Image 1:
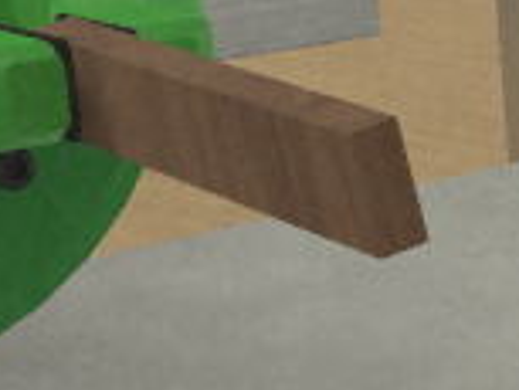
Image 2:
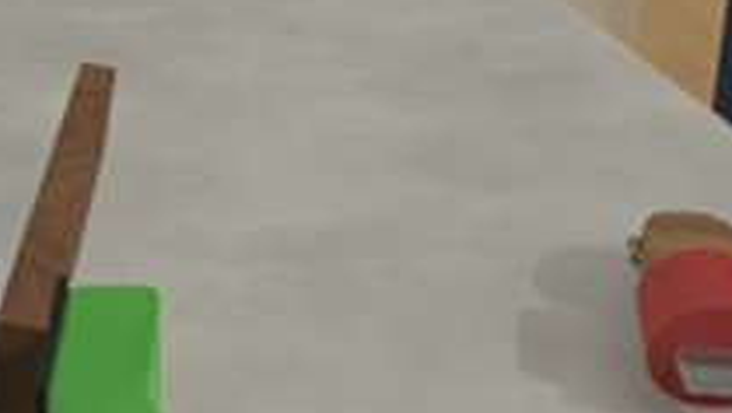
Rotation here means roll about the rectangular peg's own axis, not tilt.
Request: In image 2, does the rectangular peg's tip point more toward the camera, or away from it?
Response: Away
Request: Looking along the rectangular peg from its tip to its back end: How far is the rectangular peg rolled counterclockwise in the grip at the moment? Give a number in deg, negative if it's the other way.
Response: +10
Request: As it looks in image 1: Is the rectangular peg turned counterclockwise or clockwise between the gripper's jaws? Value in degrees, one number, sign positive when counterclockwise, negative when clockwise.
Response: +10
